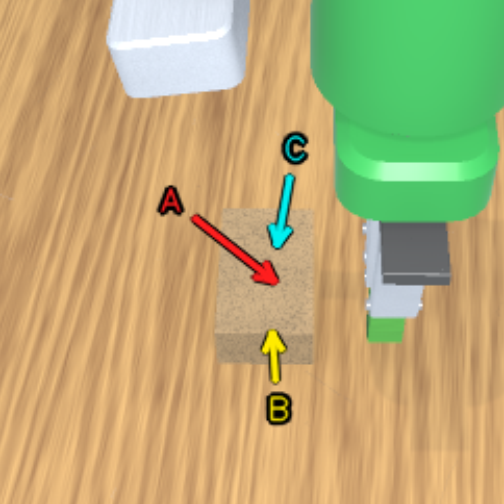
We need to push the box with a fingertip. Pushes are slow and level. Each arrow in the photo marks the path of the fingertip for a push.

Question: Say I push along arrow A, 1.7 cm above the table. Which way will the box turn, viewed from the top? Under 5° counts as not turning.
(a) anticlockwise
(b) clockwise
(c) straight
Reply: b
